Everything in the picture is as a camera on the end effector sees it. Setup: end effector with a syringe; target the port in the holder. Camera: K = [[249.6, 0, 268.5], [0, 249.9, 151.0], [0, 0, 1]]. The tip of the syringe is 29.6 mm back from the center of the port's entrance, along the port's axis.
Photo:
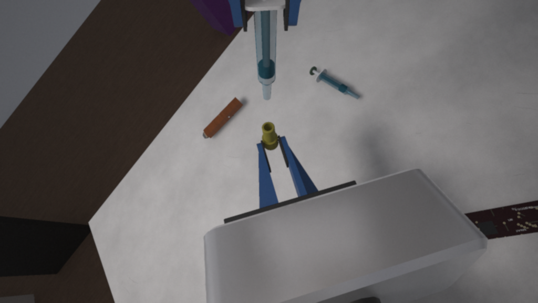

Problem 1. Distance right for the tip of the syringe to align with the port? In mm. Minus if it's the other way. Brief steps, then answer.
Tip at [267, 97], port at [268, 127]
Gap along the axis ≈ 29.6 mm
Pushed straight in, it lands at [270, 123]
Its miss has a component of 3.1 px right
Scale that way ≈ 1.4 px/mm
Offset = 3.1 / 1.4 = 2.2 mm
Final answer: -2.2
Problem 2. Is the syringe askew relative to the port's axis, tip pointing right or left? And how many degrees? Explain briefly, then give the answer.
Tip at [267, 97]
50 mm back along its center line: [265, 23]
If it were straight, that would be at [256, 23]
The difference has a component of 8.7 px right
At about 2.34 px/mm, that's 8.7 / 2.34 = 3.7 mm
Its rear end leans asin(3.7 / 50) = 4° that way, so its tip points left
Final answer: Left, 4 degrees
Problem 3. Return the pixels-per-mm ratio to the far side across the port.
1.2
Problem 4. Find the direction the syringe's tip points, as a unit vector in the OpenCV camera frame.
[0.01, 0.44, 0.90]
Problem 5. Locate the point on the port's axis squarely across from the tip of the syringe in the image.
[263, 101]
